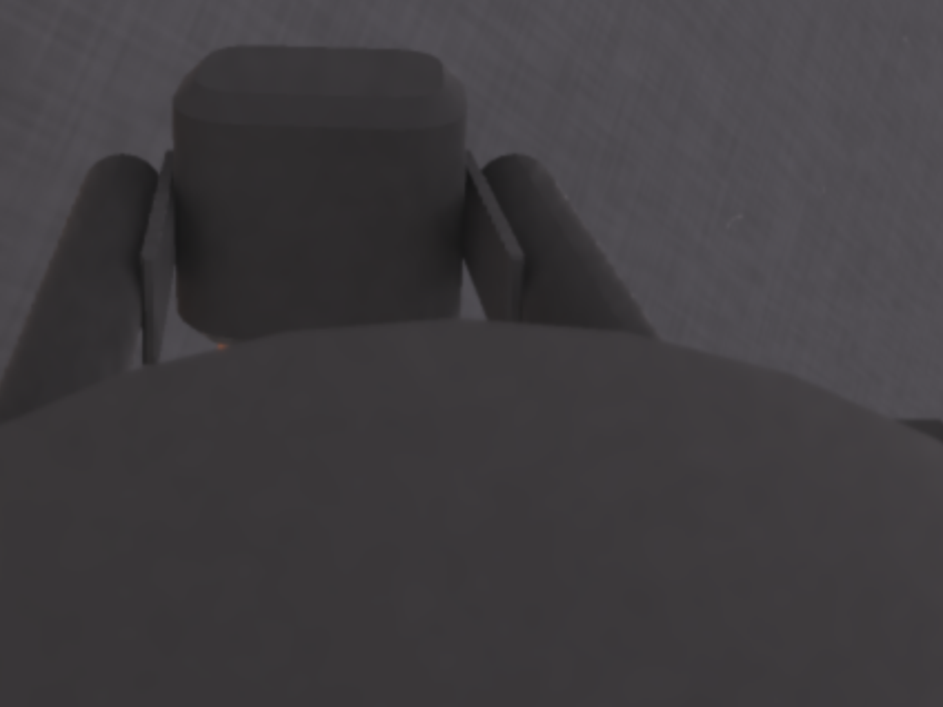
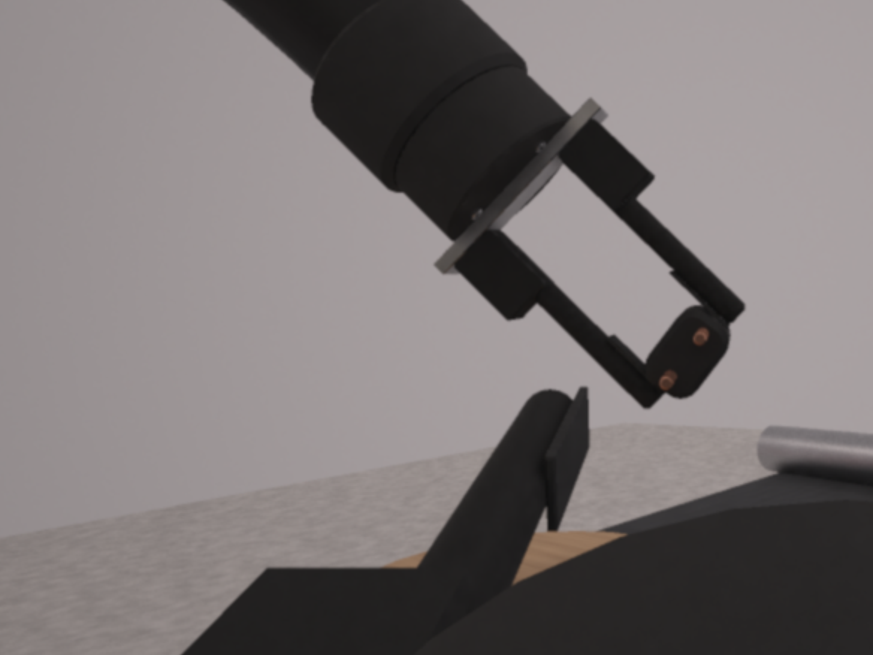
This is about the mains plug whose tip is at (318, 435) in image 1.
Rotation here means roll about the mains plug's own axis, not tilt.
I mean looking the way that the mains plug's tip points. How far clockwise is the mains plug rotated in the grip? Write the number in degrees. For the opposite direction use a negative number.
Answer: 6

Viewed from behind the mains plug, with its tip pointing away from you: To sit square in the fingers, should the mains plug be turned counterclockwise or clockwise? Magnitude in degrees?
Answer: 6 deg counterclockwise

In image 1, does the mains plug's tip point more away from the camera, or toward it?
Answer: away
